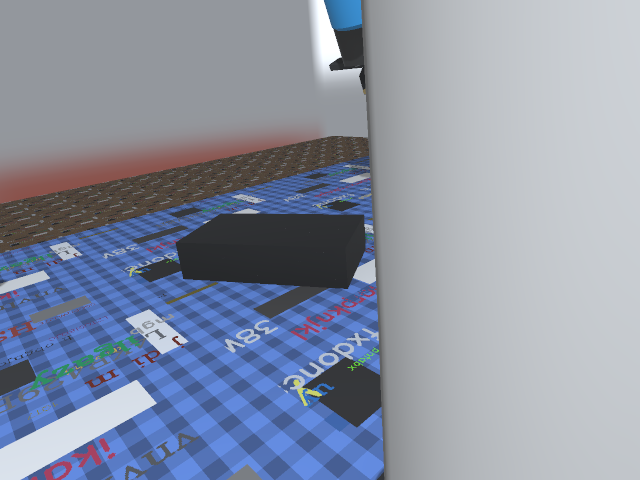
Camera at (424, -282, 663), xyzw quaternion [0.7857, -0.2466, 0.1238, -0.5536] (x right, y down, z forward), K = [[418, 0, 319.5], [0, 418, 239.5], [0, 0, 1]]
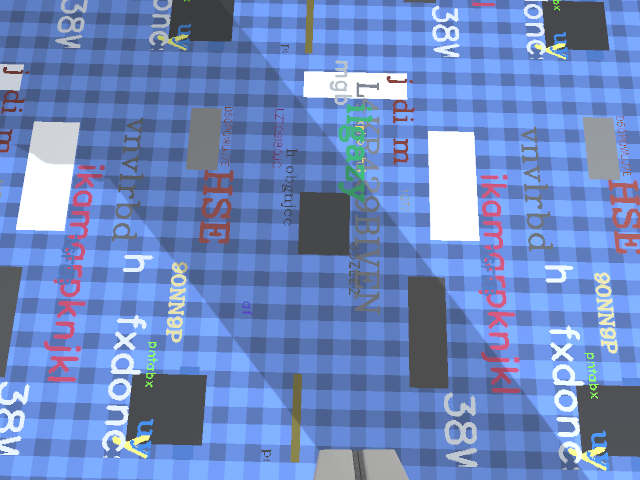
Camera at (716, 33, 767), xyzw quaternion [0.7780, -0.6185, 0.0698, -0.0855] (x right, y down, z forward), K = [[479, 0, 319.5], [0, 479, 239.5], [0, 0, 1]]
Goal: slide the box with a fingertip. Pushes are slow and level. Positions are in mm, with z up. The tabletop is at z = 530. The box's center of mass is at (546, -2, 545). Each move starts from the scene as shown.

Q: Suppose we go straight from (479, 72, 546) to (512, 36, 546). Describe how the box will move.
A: It slides along with almost no turn.

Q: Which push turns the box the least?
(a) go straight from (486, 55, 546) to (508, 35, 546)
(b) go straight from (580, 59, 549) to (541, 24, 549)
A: (a)

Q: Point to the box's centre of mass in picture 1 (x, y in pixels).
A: (276, 246)
